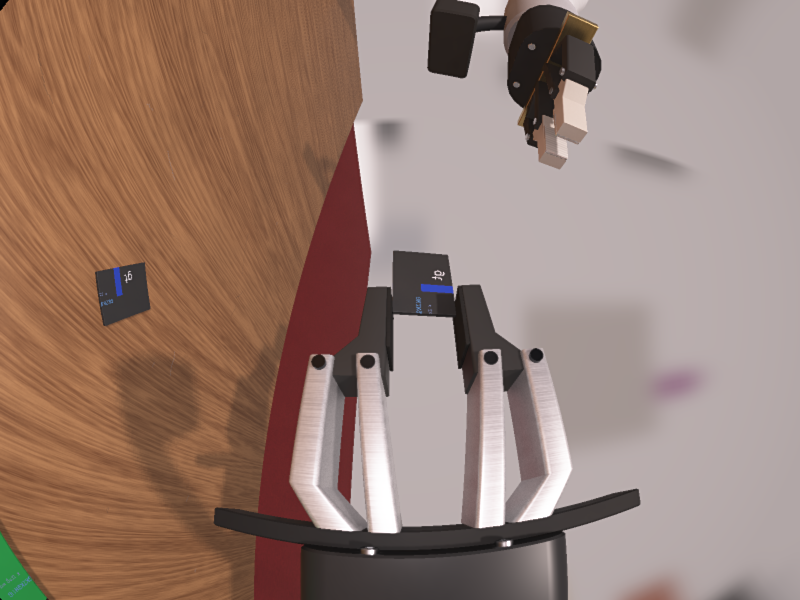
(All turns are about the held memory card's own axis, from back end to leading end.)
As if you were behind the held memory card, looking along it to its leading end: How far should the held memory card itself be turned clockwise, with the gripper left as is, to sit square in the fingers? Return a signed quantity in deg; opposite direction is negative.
-8
